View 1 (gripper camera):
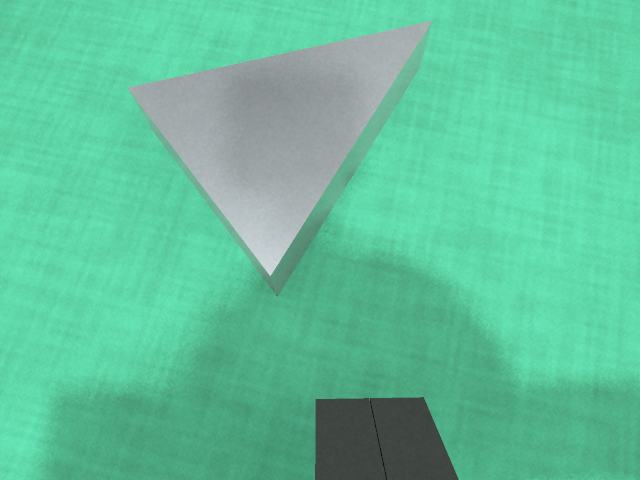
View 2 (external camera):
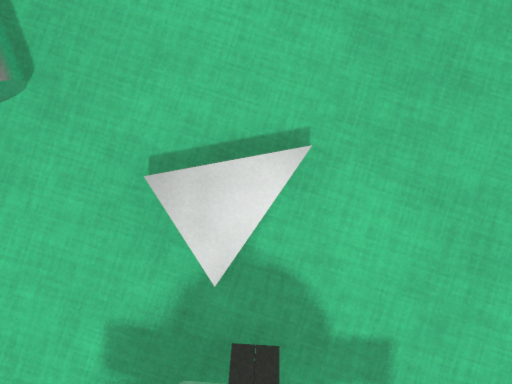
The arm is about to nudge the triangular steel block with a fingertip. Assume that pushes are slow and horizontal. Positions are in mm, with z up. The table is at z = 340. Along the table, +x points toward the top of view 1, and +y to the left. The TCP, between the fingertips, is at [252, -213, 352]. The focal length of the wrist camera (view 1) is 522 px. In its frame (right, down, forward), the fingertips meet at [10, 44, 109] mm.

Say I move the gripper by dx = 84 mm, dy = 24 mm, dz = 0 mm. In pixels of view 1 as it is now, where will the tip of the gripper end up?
[269, 105]

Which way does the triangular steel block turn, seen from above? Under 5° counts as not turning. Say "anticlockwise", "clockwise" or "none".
clockwise

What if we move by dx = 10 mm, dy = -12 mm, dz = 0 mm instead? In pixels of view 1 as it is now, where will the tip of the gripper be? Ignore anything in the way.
[425, 396]

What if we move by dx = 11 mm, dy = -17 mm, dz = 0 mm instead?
[445, 391]
